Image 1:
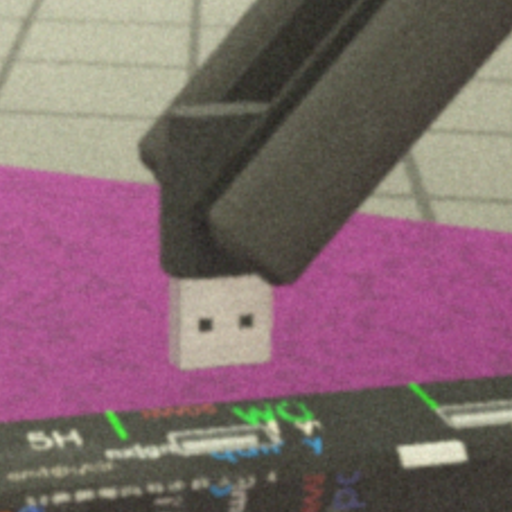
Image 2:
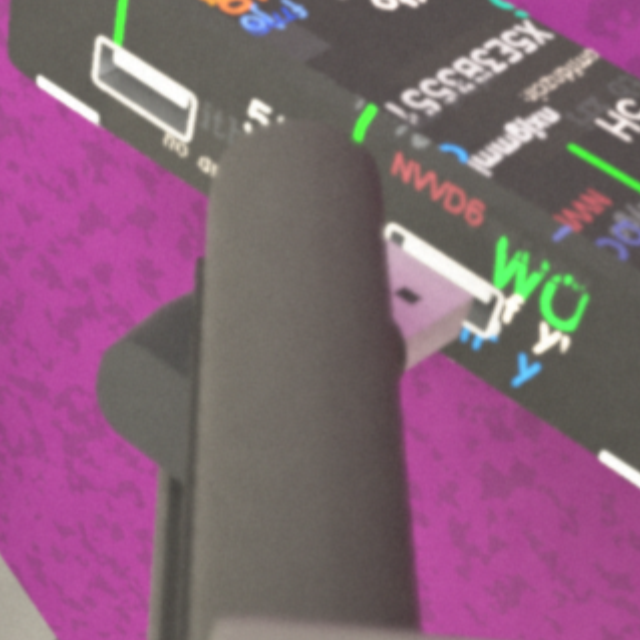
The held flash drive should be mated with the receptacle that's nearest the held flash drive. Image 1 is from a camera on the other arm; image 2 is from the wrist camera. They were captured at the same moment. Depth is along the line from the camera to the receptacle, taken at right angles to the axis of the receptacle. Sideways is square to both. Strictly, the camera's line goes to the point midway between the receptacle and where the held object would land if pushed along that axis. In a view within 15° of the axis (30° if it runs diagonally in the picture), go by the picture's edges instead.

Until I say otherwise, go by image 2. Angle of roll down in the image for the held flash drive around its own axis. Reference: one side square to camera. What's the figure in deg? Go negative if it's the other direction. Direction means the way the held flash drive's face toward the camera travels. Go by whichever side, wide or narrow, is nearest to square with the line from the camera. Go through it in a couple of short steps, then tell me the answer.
Across its tip, its midline runs from [355, 242] to [467, 316]
Square to the camera, that would run from [375, 217] to [446, 340]
So it's rolled about 32° up in the image
=> -32

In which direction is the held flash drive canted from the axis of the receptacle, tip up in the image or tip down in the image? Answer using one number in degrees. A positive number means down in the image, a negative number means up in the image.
4

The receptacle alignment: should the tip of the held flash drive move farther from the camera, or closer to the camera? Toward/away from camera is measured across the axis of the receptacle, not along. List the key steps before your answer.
Image 2: tip at [410, 279], receptacle at [439, 280]
Image 1: tip at [219, 361], receptacle at [223, 439]
Let g be the gap along the axis, d the offset away from image 2's camera, and s the offset downward in image 2
s ≈ -1.6 mm
In image 2 it looks 1.8 mm out along the axis: 0.69 g + 0.73 d + 0.01 s = 1.8
In image 1 it looks 9.7 mm out along the axis: 0.89 g - 0.46 d - 0.04 s = 9.7
Solving: g = 8.1 mm, d = -5.2 mm
=> Farther

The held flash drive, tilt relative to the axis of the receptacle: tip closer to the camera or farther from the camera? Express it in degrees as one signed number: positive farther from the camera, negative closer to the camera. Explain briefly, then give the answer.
If it were straight, the held flash drive would be seen about 44° from end-on
It's seen about 38° from end-on
Its tail end leans 44 - 38 = 6° closer to the camera, so its tip points farther from the camera
=> 6

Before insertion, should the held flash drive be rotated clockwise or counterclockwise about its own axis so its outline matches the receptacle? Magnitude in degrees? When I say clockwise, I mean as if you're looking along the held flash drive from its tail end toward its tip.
0°
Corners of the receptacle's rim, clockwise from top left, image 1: [170, 435], [262, 426], [276, 444], [182, 453]
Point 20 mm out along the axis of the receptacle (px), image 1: [234, 291]
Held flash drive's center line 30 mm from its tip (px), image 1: [222, 123]
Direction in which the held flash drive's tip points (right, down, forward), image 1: [0.03, 0.95, 0.30]
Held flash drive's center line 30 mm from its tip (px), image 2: [183, 410]
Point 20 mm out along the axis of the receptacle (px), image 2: [305, 382]
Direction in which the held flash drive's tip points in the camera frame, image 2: [0.56, -0.37, 0.74]
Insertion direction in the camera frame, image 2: [0.58, -0.48, 0.66]
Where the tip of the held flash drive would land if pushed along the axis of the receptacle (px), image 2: [462, 240]
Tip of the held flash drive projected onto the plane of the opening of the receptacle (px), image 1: [215, 419]

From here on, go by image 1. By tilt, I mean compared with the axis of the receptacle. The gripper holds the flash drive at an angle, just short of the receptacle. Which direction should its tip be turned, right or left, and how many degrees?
Left, 4 degrees
